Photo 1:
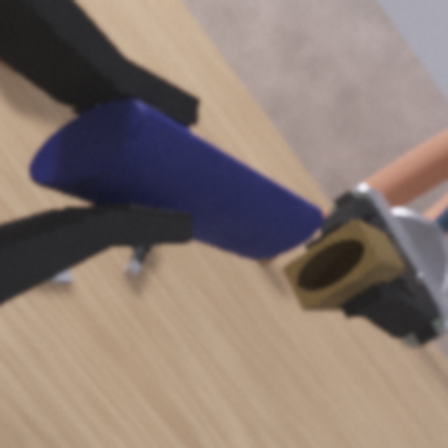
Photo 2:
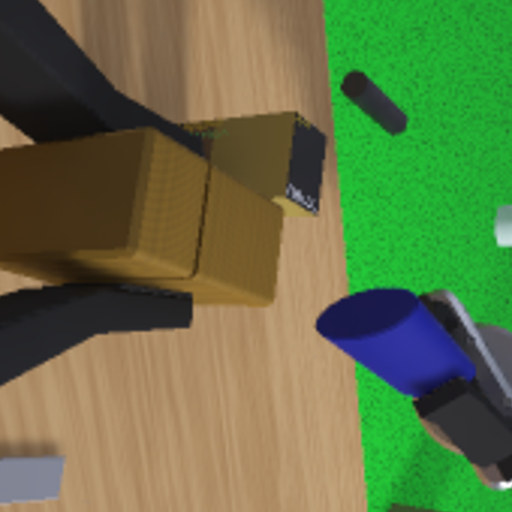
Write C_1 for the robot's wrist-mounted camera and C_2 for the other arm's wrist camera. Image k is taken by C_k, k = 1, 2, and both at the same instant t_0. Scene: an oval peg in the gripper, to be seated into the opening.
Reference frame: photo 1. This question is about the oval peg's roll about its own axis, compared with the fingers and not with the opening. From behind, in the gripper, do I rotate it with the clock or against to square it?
with
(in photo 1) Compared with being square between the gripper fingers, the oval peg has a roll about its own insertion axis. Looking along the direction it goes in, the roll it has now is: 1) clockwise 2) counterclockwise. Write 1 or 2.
2
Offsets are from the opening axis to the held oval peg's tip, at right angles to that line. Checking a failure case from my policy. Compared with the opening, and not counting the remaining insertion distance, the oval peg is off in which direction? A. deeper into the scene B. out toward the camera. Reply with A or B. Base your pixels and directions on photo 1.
B
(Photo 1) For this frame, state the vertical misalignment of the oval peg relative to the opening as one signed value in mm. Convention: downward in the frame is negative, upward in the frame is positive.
+6.7 mm
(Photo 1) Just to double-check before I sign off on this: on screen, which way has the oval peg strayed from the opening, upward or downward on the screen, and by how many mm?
Upward, 6.7 mm
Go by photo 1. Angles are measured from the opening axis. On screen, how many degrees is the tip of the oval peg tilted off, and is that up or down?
5°, down
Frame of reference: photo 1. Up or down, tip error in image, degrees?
Down 5°
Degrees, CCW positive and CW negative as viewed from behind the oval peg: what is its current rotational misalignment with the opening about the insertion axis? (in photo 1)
-15°
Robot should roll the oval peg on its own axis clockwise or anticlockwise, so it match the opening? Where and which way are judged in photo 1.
anticlockwise
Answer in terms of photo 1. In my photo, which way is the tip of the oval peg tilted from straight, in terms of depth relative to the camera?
Toward the camera
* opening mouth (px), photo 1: (329, 265)
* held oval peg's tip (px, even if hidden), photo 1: (278, 232)
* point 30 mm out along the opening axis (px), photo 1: (301, 259)
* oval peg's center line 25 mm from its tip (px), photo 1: (232, 211)
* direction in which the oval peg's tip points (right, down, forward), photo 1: [0.48, 0.28, 0.83]
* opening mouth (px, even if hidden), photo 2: (203, 257)
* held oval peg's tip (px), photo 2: (364, 313)
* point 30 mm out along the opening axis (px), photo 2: (274, 286)
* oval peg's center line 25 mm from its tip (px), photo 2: (391, 337)
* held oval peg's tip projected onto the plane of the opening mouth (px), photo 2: (238, 257)
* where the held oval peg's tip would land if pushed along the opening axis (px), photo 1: (348, 253)
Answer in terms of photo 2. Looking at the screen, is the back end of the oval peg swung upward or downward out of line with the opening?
downward
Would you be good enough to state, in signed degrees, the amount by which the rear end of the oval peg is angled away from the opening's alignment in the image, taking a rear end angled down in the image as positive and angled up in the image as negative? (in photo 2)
+9°
